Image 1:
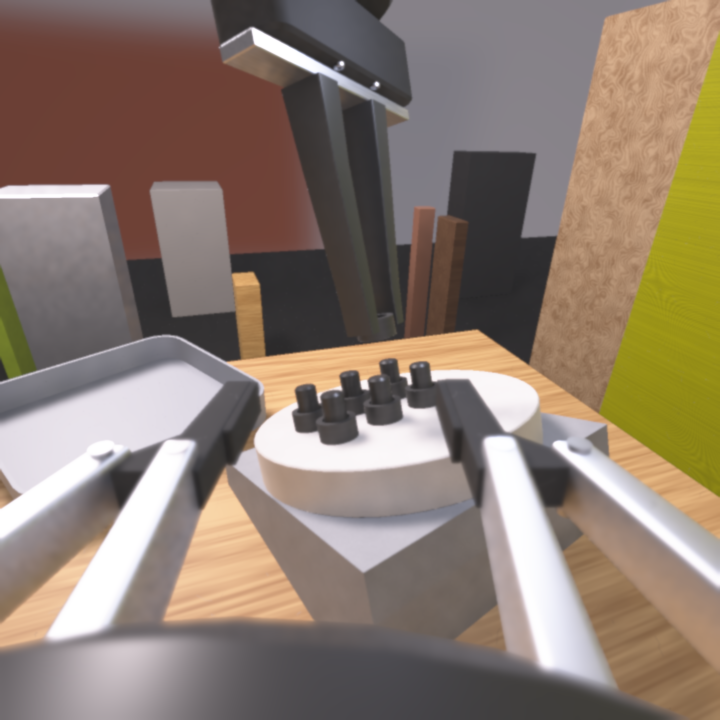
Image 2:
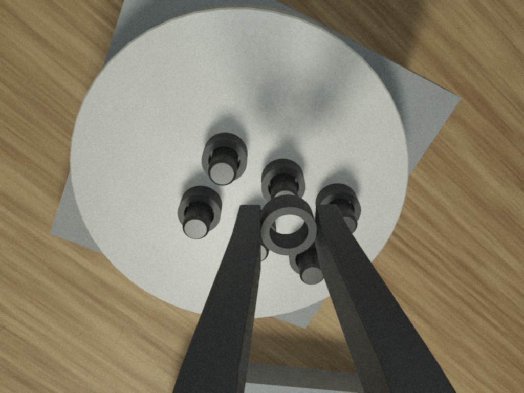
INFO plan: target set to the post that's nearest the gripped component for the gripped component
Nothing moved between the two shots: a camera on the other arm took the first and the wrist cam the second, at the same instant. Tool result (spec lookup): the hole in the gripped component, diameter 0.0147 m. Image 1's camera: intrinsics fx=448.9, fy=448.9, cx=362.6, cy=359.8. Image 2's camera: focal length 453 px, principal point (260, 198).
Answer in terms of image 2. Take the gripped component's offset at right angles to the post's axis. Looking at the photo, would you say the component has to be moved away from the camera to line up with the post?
Yes

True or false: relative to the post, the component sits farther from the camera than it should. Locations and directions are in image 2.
False
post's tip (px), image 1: (377, 376)
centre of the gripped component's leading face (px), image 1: (377, 337)
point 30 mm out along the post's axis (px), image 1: (368, 323)
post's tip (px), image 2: (285, 200)
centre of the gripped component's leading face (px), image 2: (286, 218)
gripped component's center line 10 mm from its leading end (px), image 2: (288, 230)
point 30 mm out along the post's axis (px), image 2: (289, 236)
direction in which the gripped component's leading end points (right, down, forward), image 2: [-0.04, -0.44, 0.90]
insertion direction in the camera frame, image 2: [-0.01, -0.44, 0.90]
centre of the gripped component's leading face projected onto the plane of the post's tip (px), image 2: (283, 194)
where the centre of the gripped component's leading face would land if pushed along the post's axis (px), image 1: (383, 376)

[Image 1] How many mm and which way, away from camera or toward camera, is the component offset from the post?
1 mm toward the camera.

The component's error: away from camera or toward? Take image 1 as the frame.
Toward the camera.

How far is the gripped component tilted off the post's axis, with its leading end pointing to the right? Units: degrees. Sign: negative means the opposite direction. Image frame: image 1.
1
